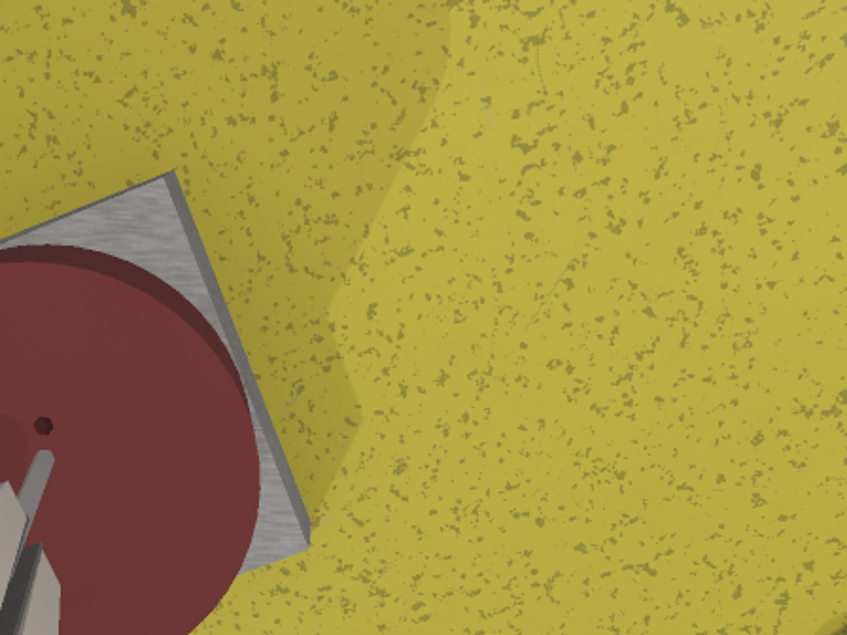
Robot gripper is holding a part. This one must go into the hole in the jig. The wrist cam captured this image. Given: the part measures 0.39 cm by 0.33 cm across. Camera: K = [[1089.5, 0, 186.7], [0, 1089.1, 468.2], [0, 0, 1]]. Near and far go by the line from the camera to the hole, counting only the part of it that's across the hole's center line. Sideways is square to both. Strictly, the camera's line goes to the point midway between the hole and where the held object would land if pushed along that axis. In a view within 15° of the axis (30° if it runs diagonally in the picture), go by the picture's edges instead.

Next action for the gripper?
Shift the part 2.6 mm left and 2.8 mm away from the camera. Then push it straight in.
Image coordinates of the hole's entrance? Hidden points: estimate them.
(43,426)
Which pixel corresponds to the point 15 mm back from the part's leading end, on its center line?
(34,484)
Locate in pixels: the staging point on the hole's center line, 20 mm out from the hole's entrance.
(30,455)
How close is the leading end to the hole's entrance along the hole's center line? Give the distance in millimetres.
26.5 mm
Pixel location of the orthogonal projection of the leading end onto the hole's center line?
(26,465)
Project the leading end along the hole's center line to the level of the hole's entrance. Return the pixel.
(59,419)
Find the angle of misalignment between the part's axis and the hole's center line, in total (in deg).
0.0
